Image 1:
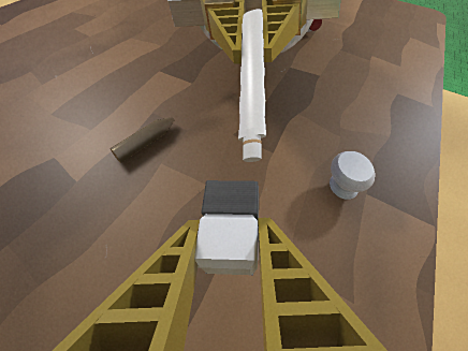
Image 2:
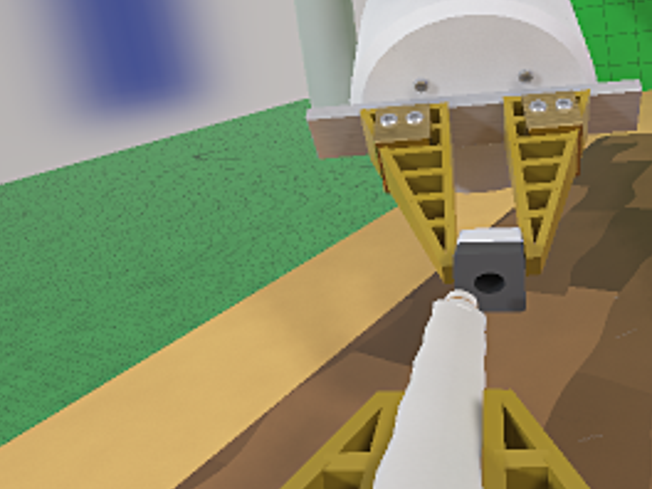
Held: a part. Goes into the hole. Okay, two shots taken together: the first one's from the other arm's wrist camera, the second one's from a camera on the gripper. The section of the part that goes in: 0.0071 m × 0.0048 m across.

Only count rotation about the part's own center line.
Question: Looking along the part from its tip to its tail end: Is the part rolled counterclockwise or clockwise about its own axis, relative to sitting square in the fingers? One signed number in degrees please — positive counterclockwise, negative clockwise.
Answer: +18.3
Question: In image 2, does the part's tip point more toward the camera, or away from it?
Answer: Away
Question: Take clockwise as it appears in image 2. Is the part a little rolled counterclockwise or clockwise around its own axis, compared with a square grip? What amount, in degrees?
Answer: Clockwise, 18.3 degrees
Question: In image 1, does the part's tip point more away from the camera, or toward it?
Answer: Toward
